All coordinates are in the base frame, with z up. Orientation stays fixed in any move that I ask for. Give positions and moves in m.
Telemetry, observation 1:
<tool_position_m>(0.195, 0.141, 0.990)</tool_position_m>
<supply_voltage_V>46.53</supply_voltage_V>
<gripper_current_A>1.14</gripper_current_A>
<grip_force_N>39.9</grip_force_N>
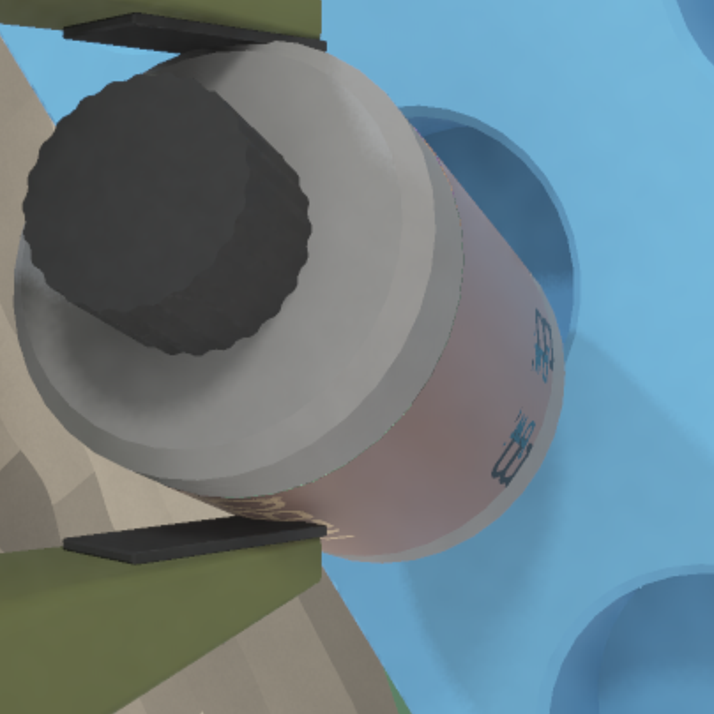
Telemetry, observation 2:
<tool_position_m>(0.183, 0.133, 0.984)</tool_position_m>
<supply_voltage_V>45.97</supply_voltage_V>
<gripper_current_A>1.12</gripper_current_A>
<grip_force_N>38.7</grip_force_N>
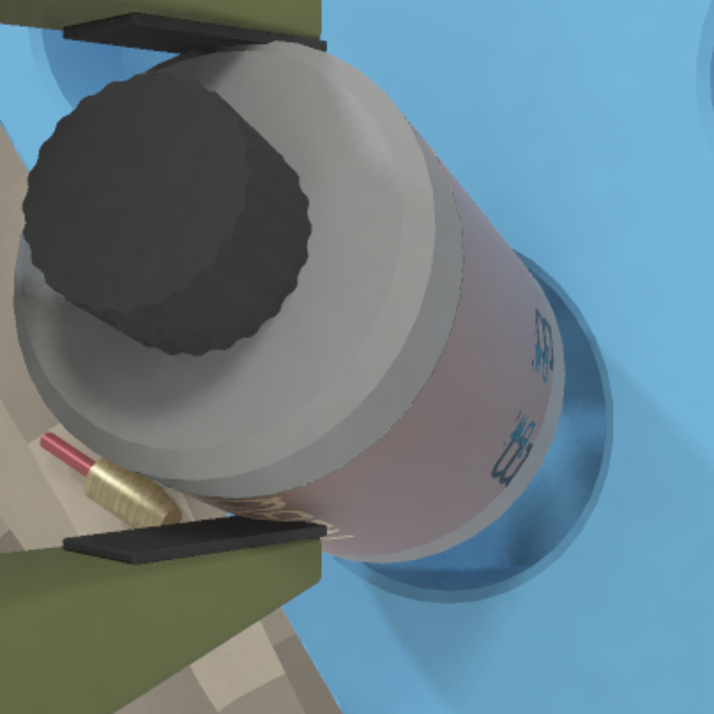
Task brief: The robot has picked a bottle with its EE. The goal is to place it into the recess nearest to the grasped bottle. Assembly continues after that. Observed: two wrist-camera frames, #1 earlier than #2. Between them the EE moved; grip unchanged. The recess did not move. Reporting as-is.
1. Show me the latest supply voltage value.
45.97 V
